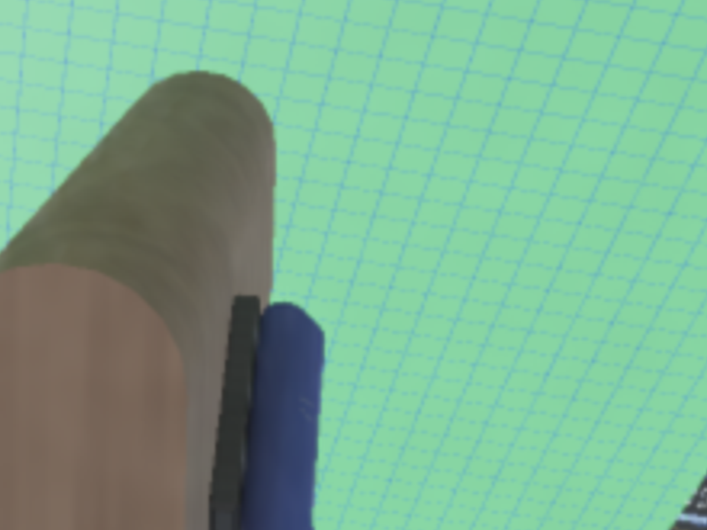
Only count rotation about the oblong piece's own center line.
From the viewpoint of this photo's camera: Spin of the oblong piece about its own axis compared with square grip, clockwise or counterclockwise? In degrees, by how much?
0°
